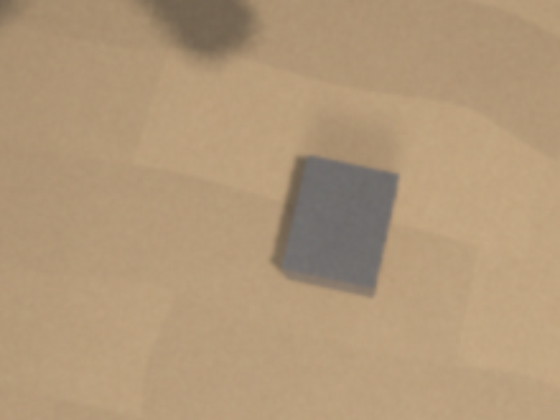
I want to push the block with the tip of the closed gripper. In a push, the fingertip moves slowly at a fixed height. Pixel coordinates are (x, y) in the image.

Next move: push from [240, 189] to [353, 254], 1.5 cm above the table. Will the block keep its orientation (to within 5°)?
No
